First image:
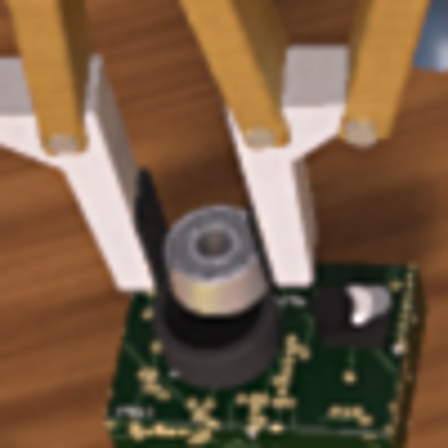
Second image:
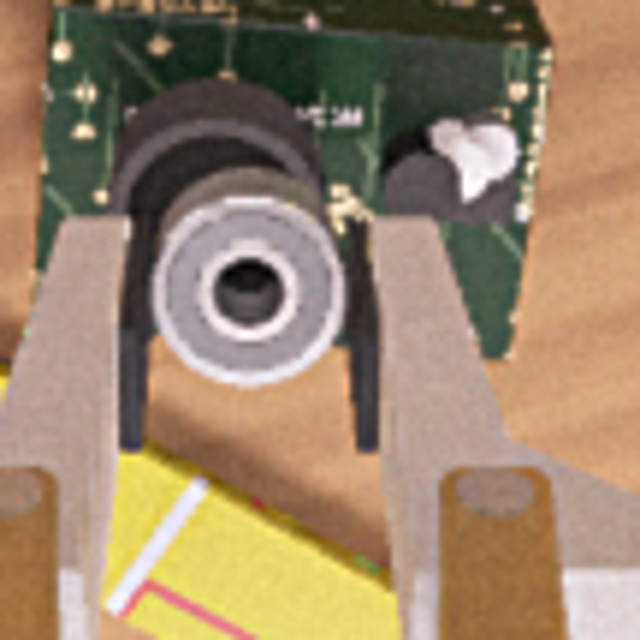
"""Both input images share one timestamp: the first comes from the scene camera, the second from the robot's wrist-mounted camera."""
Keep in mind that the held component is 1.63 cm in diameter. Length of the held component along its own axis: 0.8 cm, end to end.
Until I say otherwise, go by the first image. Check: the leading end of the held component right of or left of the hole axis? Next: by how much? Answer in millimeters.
right, 3.0 mm
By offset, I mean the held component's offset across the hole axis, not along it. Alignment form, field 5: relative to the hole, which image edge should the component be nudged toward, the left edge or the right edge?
Left edge
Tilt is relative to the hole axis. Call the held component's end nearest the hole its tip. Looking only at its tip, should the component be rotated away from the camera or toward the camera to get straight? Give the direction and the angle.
Away from the camera, 6°
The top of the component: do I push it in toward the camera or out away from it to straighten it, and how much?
In toward the camera, 6 degrees
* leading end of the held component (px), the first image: (222, 275)
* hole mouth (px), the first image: (212, 307)
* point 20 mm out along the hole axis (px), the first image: (190, 238)
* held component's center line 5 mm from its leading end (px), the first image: (217, 255)
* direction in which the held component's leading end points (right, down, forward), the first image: [0.08, 0.61, 0.79]
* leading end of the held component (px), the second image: (248, 259)
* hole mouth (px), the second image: (215, 220)
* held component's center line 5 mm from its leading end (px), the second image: (248, 280)
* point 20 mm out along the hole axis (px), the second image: (211, 330)
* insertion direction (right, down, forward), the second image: [0.00, -0.28, 0.96]
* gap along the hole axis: 8.5 mm
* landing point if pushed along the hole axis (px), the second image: (248, 215)
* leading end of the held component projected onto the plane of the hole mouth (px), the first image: (231, 304)
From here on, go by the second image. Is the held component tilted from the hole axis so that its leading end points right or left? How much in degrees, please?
0°
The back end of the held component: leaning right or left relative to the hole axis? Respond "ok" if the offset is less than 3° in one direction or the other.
ok
